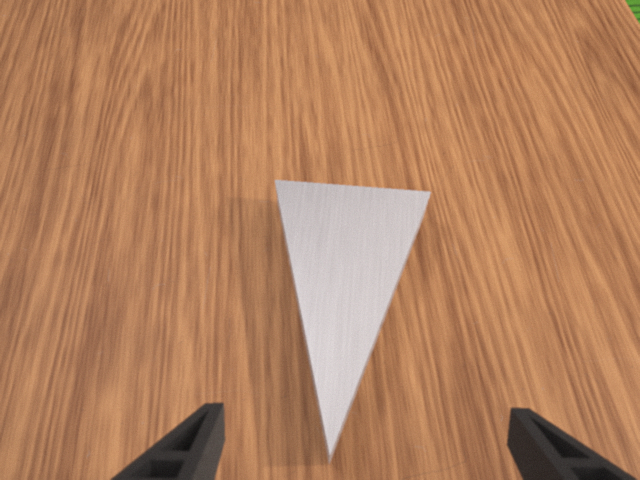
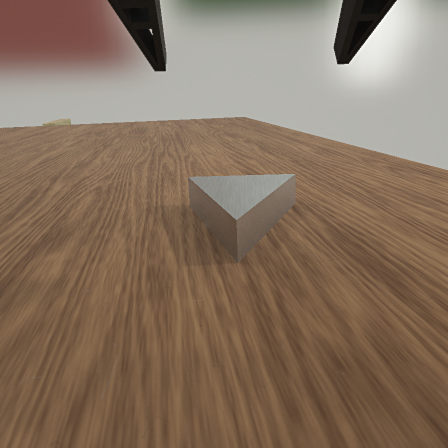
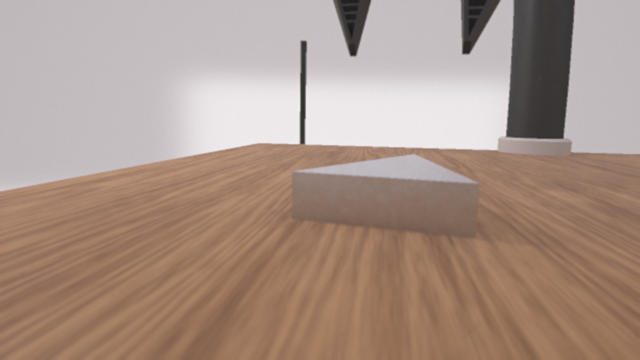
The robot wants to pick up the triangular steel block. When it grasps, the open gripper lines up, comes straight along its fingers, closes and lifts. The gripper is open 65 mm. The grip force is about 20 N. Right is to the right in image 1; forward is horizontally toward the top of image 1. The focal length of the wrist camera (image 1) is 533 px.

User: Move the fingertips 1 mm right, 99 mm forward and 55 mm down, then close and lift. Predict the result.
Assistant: The fingers miss it, and close on air.

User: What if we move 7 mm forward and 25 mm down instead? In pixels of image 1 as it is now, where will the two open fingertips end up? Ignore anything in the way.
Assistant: (240, 417) and (476, 421)

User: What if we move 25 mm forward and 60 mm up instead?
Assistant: (181, 174) and (593, 179)

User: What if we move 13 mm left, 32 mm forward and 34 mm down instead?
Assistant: (209, 341) and (415, 344)

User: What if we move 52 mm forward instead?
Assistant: (242, 230) and (474, 233)
